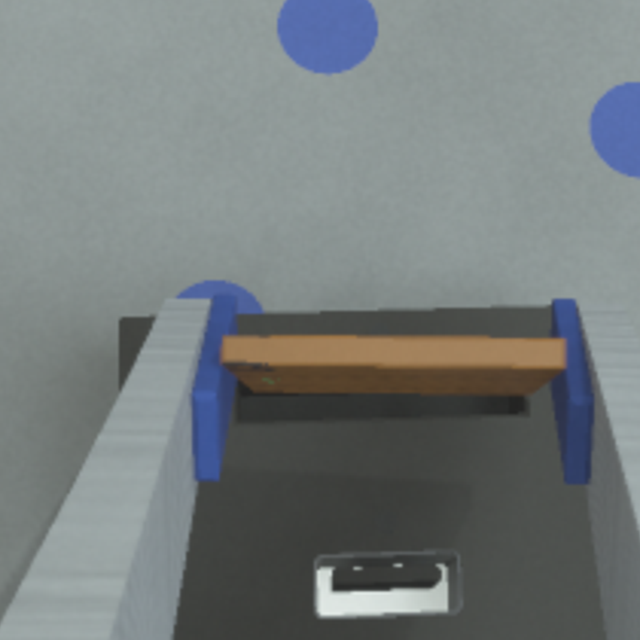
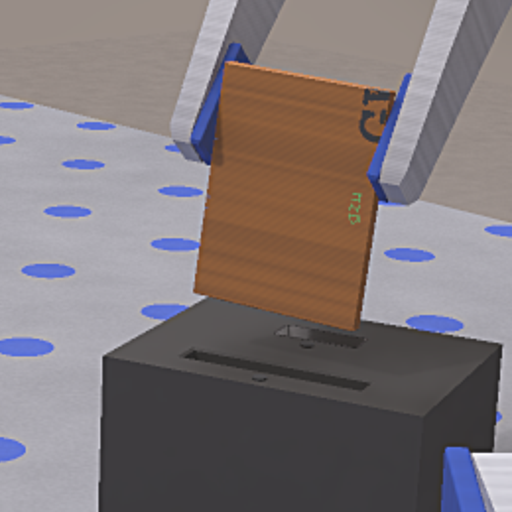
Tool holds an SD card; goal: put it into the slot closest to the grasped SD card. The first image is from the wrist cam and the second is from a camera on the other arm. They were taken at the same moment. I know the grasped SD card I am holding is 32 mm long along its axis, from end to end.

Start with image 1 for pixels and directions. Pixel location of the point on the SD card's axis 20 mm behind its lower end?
[393, 364]
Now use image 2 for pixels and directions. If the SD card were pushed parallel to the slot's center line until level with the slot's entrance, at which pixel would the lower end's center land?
[271, 366]
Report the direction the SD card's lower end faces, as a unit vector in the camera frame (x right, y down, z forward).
[-0.14, 0.97, 0.18]
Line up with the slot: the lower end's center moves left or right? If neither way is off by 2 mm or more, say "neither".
neither
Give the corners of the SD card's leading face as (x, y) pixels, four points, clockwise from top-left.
[192, 293], [199, 291], [358, 329], [352, 332]
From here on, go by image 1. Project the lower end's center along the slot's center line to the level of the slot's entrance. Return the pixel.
[389, 396]
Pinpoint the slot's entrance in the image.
[381, 393]
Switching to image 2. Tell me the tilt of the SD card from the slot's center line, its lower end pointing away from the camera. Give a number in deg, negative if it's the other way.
-4.7
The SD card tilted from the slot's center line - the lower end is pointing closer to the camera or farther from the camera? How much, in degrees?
4.7° closer
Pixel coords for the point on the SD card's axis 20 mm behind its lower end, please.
[296, 165]
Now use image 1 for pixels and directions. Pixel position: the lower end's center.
[393, 381]
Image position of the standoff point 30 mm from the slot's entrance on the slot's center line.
[398, 325]
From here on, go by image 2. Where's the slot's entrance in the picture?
[275, 368]
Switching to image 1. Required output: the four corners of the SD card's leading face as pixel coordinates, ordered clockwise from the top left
[255, 367], [531, 370], [531, 395], [254, 392]
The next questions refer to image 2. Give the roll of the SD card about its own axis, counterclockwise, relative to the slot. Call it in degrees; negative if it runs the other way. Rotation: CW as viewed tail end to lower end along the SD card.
-2.7
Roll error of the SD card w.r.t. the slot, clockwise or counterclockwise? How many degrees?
2.7° clockwise
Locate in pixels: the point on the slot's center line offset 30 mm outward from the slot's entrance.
[287, 151]
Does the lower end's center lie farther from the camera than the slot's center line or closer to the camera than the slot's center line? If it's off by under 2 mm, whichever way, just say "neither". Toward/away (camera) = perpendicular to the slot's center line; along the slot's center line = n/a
neither
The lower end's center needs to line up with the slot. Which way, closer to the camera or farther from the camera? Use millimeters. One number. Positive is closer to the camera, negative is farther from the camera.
0.6
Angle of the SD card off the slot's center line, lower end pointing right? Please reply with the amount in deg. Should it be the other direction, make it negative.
-5.1
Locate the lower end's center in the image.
[274, 311]
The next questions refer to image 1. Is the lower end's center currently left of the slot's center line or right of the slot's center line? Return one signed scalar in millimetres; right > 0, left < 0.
0.7
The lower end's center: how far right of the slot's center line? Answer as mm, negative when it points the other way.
0.7
